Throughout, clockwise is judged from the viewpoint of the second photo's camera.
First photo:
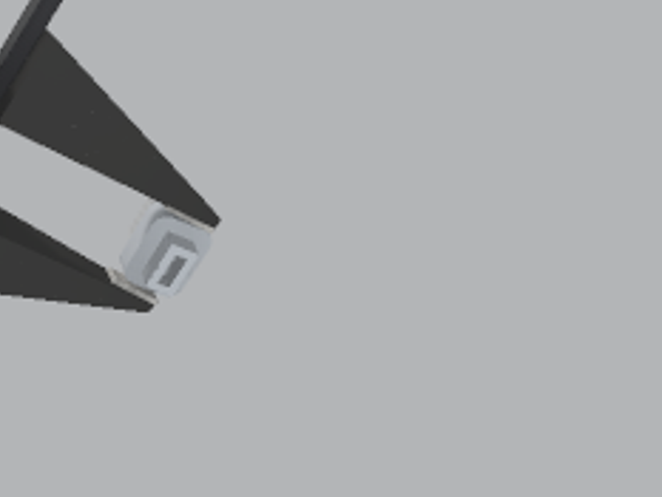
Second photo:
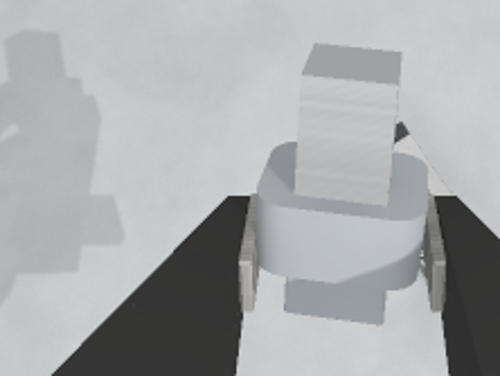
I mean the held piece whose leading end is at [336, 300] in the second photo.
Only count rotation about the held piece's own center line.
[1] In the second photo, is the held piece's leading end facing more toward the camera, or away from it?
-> Away
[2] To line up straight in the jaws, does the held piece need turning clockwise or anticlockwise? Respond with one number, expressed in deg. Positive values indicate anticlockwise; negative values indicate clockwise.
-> +6.7
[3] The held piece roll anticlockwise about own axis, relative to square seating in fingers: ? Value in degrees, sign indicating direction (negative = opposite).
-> -6.7
